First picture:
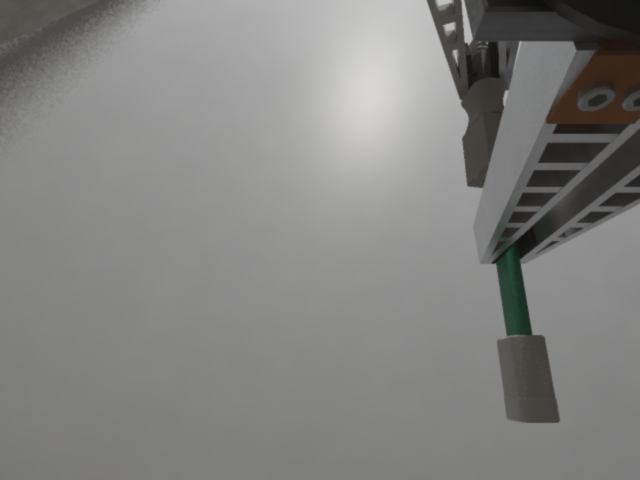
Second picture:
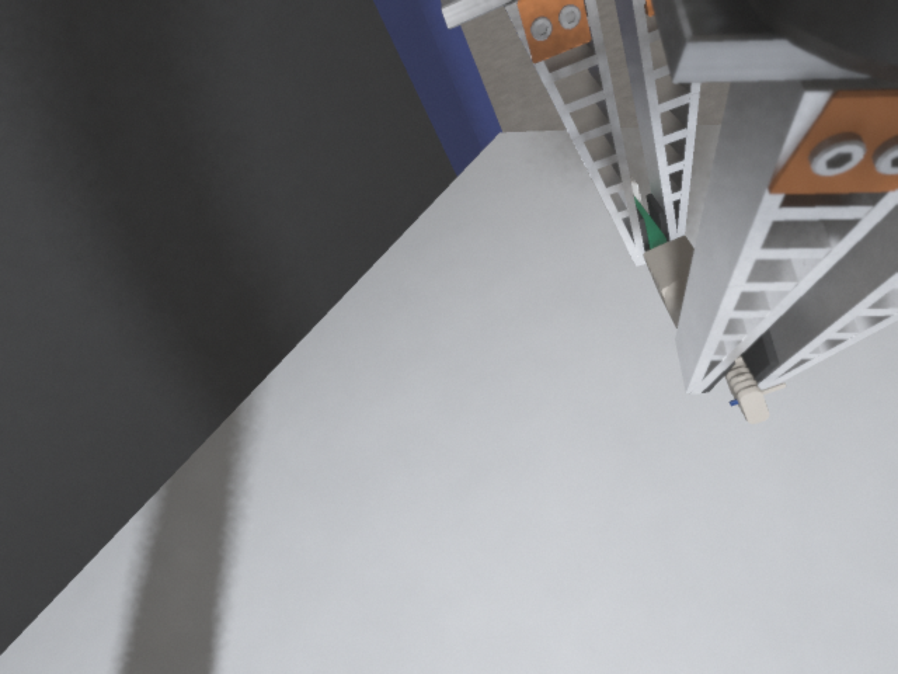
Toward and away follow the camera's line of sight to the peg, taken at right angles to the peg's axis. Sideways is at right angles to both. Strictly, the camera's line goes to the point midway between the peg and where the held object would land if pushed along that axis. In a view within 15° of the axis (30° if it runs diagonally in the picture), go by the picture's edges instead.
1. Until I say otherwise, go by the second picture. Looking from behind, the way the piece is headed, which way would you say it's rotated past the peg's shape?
Counterclockwise.

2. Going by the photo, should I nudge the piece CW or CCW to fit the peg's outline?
Nudge it 8° CW.

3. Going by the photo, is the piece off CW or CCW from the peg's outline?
It's off 8° CCW.

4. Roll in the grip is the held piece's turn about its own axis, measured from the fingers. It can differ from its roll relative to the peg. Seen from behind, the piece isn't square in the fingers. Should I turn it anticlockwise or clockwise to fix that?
clockwise

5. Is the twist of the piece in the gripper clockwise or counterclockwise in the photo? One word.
counterclockwise

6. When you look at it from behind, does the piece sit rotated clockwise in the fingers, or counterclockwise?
counterclockwise

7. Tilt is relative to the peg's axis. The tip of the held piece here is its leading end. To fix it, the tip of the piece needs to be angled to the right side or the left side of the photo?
It needs to be angled to the left side.

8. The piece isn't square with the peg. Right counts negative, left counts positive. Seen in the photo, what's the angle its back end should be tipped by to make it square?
-2°

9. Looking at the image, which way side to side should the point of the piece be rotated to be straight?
Left
